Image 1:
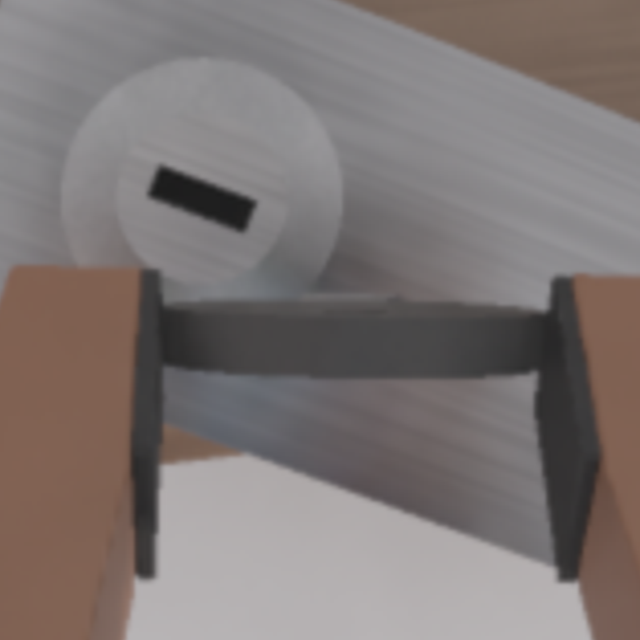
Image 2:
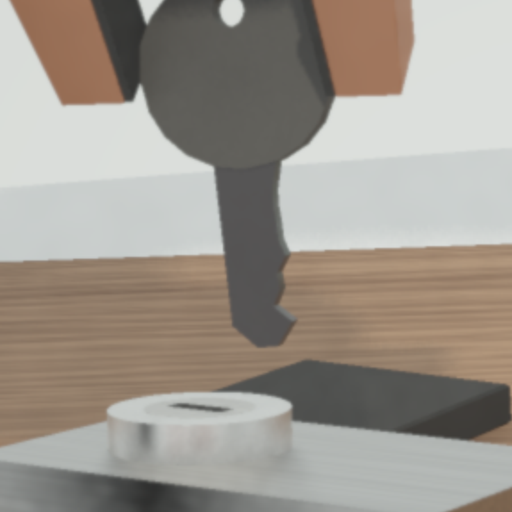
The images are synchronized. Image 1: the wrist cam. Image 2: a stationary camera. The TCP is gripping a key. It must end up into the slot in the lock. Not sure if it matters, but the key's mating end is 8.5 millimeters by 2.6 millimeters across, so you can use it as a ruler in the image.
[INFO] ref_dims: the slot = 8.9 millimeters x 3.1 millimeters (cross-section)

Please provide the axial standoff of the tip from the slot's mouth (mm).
9.8 mm
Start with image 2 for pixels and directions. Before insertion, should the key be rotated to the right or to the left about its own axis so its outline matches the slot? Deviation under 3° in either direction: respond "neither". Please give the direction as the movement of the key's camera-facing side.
Left
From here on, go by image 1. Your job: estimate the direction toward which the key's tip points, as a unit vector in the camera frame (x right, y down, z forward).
[0.02, -0.15, 0.99]
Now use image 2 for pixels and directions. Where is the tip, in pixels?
(270, 346)
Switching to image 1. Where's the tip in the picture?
(356, 310)
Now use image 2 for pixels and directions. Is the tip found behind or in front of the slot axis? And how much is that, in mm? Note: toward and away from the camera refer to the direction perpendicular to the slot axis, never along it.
In front, 11.7 mm
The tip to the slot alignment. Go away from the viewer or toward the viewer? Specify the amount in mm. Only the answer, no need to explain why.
Away, 11.7 mm
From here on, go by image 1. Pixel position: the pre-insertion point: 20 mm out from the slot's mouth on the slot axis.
(208, 207)
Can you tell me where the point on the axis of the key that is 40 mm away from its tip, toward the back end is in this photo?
(353, 340)
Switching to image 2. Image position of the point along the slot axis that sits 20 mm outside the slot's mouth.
(195, 255)
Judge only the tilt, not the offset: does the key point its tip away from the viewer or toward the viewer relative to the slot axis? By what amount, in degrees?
Toward, 3.9°
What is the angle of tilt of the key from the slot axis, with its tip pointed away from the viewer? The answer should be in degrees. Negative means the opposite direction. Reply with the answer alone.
-3.9
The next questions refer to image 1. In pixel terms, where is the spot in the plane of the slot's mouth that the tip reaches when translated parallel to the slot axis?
(344, 300)
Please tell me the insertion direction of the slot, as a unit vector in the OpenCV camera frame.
[-0.08, -0.19, 0.98]
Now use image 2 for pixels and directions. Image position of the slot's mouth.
(200, 407)
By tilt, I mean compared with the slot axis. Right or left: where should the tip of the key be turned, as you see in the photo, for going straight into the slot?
left
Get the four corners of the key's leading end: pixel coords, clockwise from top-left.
(257, 348), (263, 345), (283, 344), (277, 346)
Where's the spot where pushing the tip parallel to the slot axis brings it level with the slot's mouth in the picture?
(272, 422)
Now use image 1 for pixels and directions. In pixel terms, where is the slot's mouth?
(202, 198)
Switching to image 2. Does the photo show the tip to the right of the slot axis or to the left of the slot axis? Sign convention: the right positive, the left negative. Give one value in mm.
9.1
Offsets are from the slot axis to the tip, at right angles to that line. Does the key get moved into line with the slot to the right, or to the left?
left
